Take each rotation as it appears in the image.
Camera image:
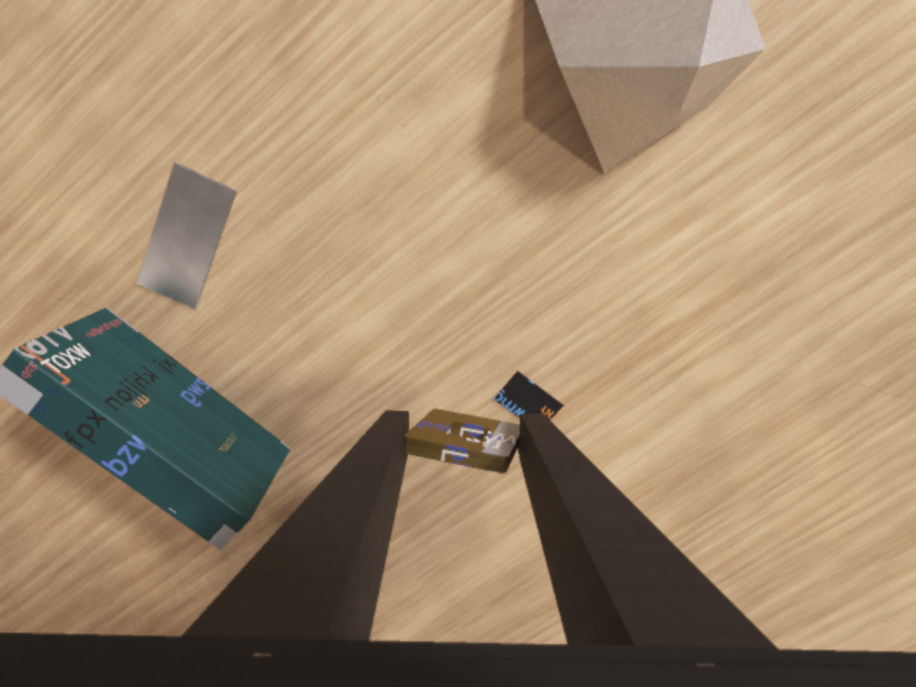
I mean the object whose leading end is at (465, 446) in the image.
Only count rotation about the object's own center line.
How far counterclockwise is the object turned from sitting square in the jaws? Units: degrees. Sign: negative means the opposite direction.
-15
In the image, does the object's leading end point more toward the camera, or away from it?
Away
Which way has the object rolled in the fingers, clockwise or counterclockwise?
Clockwise
